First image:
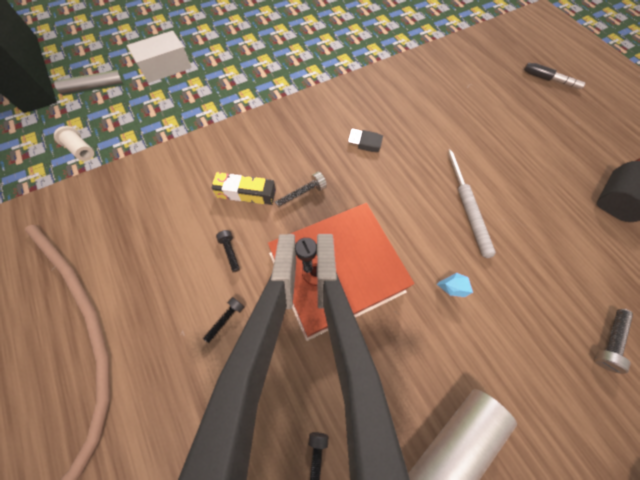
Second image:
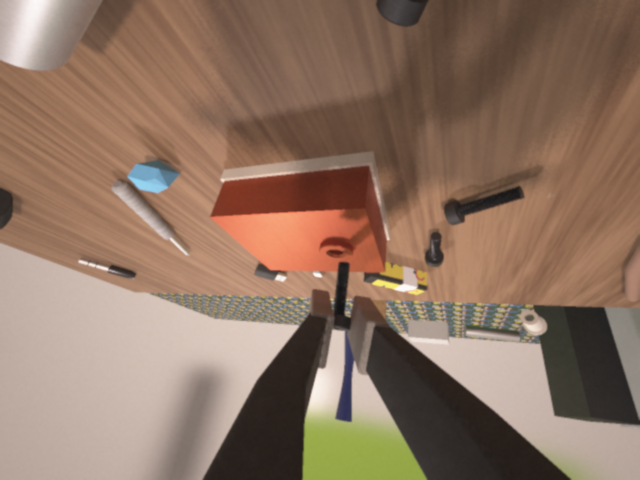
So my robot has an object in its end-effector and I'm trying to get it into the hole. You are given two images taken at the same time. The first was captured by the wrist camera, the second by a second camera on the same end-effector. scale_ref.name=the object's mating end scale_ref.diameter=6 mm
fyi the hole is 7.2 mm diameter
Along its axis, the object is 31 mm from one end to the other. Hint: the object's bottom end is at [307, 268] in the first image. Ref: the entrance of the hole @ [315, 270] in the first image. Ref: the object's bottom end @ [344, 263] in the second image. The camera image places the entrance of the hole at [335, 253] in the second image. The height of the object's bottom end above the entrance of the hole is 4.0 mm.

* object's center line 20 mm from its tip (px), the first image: [306, 255]
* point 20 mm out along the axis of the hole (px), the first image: [316, 260]
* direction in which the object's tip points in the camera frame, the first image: [-0.01, 0.44, 0.90]
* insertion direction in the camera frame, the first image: [-0.03, 0.38, 0.92]
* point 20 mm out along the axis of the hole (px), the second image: [330, 293]
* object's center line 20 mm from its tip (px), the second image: [339, 304]
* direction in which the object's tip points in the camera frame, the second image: [0.14, -0.91, 0.40]
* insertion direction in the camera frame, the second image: [0.15, -0.88, 0.46]
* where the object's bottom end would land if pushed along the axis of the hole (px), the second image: [345, 255]
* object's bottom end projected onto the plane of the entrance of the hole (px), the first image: [307, 270]
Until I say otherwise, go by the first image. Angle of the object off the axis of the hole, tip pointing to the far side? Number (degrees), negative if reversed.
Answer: -4
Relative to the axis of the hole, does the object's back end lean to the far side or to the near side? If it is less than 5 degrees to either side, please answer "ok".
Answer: ok
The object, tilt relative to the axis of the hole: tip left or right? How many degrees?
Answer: right, 1 degree
